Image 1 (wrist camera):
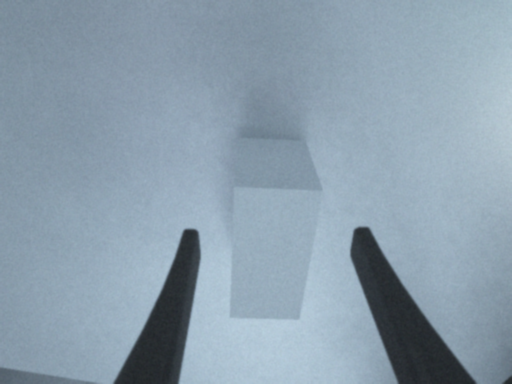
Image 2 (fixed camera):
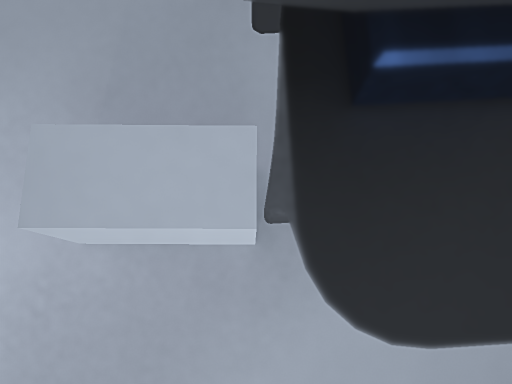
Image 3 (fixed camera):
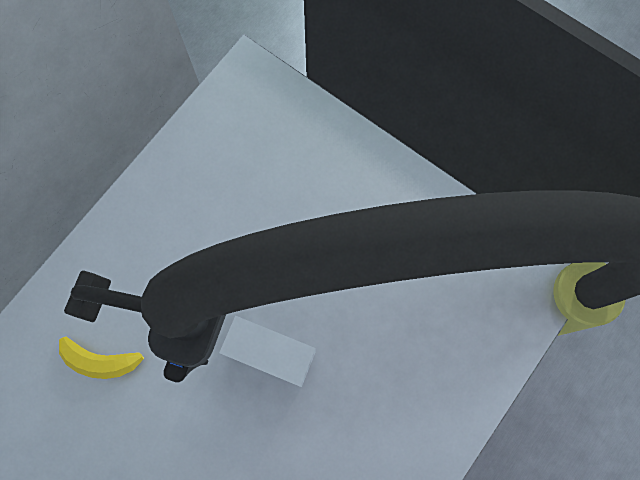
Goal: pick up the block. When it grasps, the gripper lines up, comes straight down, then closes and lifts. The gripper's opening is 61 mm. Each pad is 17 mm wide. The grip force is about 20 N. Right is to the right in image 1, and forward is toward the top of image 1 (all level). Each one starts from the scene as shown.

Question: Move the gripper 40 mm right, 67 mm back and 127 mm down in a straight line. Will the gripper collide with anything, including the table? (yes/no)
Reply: yes

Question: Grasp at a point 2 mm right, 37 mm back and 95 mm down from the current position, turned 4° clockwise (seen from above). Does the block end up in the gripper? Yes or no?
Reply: Yes

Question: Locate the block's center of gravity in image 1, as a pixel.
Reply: (268, 228)

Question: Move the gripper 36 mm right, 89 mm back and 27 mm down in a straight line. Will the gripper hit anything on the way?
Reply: No

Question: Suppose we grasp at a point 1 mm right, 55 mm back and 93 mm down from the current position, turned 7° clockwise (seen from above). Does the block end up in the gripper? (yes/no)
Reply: yes

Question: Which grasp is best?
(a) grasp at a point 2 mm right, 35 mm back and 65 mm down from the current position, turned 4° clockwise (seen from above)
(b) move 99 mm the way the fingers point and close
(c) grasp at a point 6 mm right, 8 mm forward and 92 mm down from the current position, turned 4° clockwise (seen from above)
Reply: (a)

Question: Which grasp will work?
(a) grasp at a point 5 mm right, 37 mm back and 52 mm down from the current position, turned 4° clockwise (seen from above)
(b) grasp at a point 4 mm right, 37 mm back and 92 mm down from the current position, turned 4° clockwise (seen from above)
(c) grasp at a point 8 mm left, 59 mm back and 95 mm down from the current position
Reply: (b)

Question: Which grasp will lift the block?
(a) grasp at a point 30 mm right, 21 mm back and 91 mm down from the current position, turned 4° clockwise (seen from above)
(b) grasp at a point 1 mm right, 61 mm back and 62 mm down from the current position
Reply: (b)

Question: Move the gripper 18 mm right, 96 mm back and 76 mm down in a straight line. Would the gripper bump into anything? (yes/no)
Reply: yes
